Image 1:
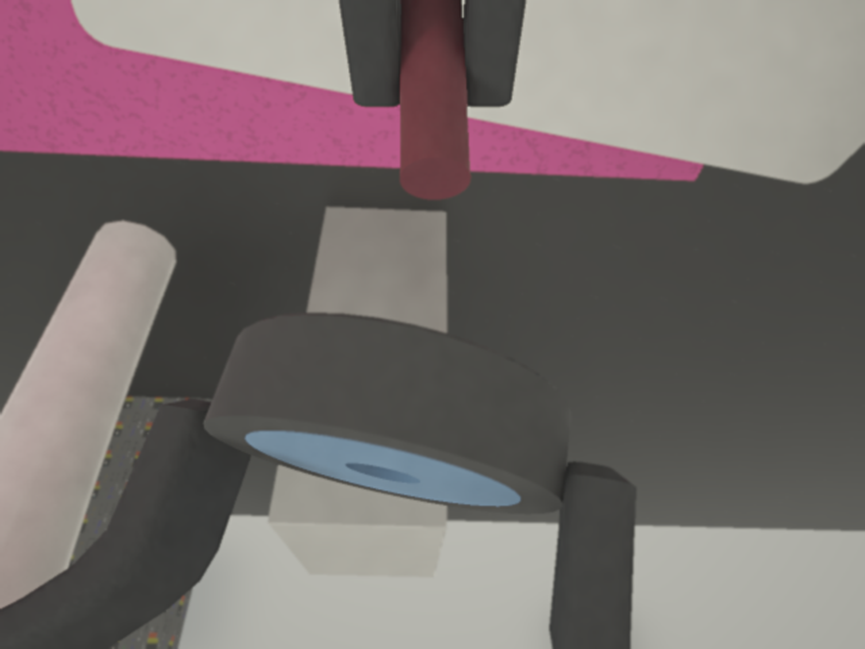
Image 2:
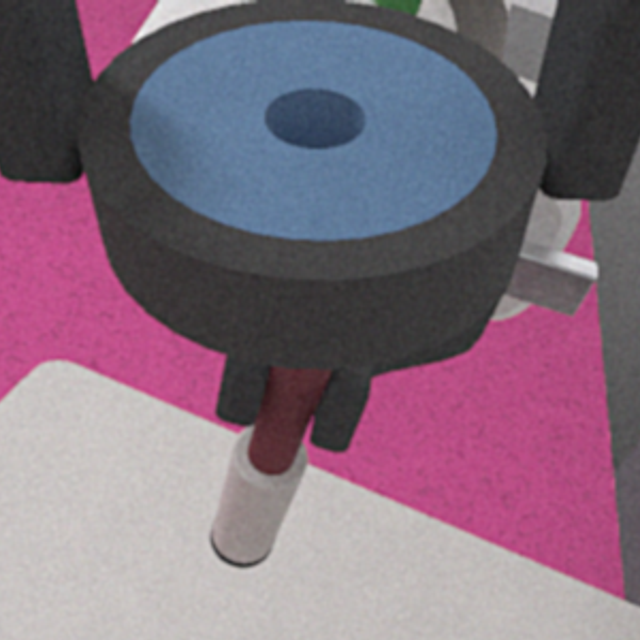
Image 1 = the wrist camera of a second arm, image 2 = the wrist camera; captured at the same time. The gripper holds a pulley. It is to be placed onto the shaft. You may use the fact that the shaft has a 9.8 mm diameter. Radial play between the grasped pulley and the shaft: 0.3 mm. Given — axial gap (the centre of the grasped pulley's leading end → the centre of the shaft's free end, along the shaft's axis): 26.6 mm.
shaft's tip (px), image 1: [435, 179]
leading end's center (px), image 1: [403, 388]
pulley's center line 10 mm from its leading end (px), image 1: [386, 457]
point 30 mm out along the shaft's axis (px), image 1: [439, 393]
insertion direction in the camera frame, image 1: [-0.02, -0.94, 0.34]
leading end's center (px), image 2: [313, 218]
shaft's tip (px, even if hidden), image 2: [324, 299]
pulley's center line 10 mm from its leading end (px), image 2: [314, 137]
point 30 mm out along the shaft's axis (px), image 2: [381, 137]
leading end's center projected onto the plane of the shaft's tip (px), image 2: [274, 353]
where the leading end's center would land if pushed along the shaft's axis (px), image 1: [403, 224]

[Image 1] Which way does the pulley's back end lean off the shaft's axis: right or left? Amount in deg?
left, 12°

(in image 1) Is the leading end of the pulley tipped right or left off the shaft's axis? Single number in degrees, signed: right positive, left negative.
+12

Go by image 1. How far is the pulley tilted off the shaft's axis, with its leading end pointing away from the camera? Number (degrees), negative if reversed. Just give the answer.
+5

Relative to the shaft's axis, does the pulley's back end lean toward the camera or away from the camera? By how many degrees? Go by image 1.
toward, 5°

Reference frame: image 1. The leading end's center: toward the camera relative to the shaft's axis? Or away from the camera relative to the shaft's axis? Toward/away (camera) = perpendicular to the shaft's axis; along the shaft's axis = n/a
away

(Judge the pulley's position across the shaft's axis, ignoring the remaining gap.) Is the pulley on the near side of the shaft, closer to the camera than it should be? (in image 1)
No

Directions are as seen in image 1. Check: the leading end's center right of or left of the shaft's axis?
left

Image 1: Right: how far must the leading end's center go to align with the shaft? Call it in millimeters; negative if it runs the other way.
+5
